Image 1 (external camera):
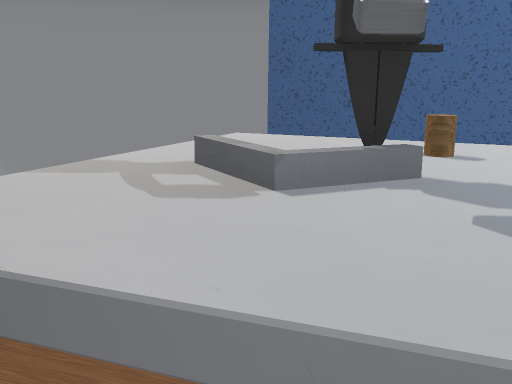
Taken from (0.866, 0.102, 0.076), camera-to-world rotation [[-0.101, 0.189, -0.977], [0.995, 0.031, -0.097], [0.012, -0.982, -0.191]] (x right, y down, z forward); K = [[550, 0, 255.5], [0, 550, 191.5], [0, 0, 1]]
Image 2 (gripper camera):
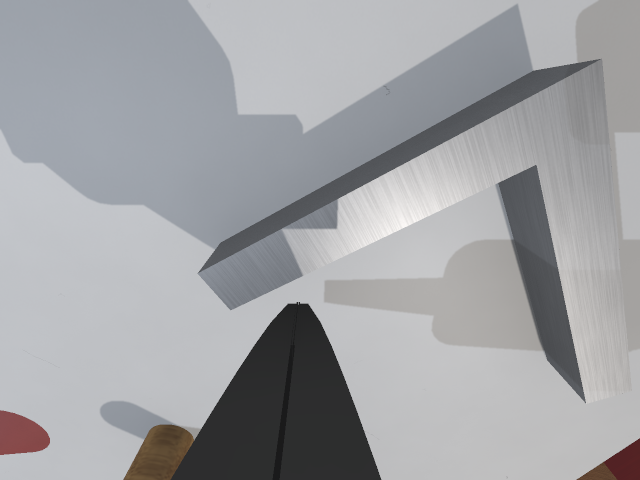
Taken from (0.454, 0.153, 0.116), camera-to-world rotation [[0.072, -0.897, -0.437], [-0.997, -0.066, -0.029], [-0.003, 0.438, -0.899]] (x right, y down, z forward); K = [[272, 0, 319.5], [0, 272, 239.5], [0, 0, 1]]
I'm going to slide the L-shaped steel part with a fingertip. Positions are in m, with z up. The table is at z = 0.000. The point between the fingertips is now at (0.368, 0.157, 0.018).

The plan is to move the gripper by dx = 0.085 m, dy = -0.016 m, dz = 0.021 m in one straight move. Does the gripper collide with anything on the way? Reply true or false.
true
